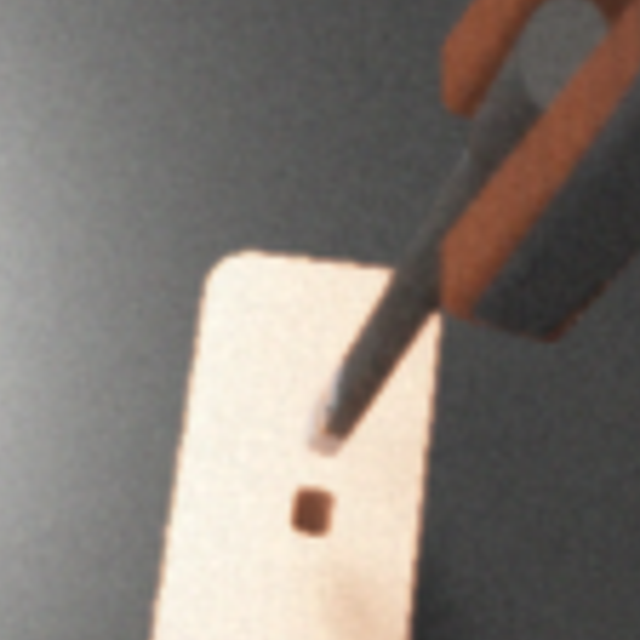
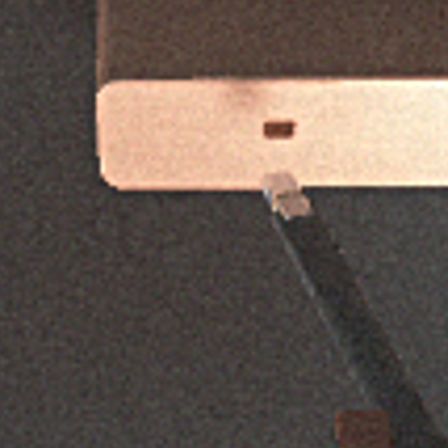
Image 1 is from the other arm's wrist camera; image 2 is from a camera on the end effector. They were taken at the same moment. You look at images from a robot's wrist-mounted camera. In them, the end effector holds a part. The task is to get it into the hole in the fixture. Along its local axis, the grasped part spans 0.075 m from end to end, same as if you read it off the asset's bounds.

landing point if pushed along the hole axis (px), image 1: (312, 500)
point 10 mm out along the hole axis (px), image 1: (323, 454)

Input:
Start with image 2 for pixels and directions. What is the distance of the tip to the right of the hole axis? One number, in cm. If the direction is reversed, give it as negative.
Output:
-0.1

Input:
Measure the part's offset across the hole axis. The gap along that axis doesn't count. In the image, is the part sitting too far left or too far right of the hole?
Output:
Left

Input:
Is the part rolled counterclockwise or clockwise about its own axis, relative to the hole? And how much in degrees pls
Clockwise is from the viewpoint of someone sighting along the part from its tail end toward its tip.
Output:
Unclear from this view: somewhere between 17 deg clockwise and 13 deg counterclockwise. A closer look or another angle would help.
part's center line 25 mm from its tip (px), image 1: (386, 335)
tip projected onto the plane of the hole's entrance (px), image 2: (272, 130)
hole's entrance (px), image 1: (312, 510)

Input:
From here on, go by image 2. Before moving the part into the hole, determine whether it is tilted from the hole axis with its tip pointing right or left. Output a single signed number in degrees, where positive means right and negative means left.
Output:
-15

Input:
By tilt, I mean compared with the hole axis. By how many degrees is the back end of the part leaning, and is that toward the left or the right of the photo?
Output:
15°, toward the right.
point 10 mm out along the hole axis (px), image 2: (283, 171)

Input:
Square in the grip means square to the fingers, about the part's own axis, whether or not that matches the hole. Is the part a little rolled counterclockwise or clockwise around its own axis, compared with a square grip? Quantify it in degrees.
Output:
Can't tell exactly from this view: probably between 9 deg clockwise and 22 deg counterclockwise. I'd look again from closer, or from another side.
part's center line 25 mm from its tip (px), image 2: (328, 278)
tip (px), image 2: (276, 181)
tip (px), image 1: (325, 431)
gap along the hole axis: 1.2 cm
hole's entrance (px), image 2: (279, 129)

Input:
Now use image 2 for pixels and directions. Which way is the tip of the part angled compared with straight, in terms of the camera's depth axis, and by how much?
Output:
Away from the camera, 6°

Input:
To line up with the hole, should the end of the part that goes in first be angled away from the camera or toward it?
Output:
toward

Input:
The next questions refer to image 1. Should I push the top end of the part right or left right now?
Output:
Left

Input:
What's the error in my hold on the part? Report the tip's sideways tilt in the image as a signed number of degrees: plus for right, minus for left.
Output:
-8°
